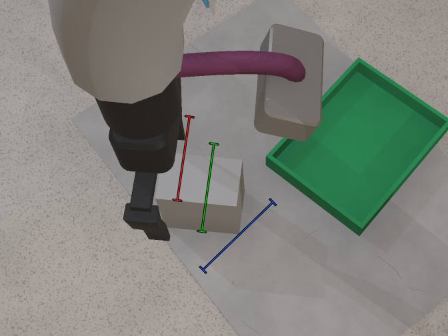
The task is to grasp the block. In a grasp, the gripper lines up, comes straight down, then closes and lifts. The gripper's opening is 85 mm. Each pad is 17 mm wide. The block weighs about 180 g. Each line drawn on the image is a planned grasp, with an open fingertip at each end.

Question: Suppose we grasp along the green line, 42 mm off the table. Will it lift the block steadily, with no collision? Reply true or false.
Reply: true
